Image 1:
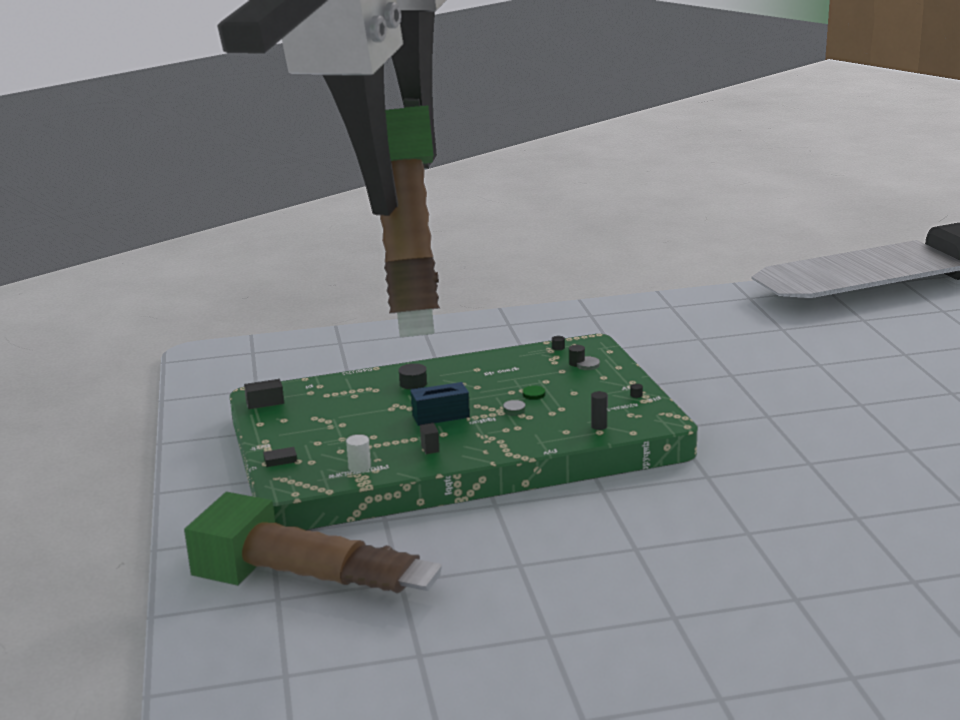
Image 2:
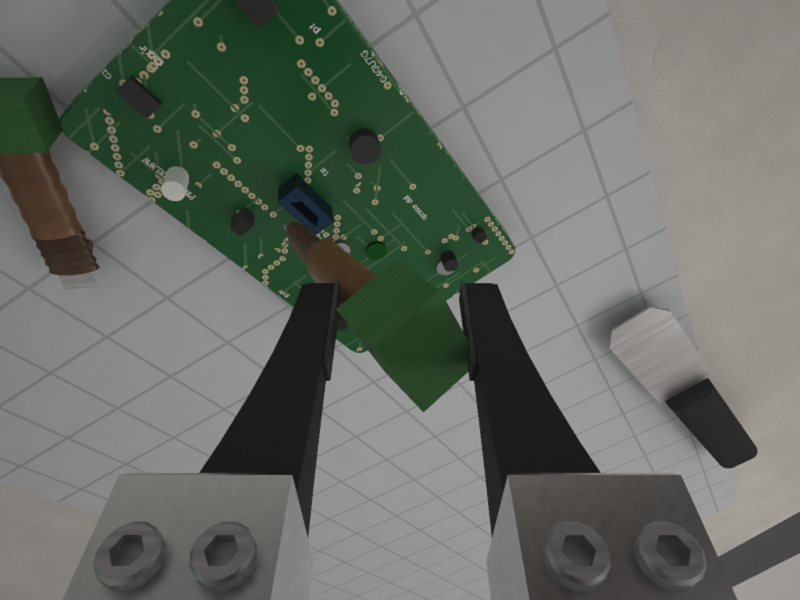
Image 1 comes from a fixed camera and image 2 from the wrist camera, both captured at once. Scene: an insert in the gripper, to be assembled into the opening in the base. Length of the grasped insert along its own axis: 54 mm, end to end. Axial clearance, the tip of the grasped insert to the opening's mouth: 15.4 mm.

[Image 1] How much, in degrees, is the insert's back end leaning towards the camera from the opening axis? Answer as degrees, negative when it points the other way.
-24
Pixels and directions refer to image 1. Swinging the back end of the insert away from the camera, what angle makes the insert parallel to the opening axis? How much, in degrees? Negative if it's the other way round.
-24
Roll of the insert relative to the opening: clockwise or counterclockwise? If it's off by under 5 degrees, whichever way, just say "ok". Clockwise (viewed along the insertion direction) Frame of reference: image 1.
clockwise
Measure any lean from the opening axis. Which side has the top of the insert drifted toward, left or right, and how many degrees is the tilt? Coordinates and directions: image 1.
Left, 3°
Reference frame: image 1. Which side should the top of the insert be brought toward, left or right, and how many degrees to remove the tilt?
Right, 3°
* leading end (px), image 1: [417, 335]
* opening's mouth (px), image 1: [439, 391]
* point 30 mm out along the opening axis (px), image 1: [433, 276]
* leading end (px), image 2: [295, 235]
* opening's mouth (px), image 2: [306, 212]
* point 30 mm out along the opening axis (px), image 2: [312, 291]
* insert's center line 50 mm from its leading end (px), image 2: [418, 343]
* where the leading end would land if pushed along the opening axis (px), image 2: [293, 199]
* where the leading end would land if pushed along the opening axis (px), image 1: [420, 393]
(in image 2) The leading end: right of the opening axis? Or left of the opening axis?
left
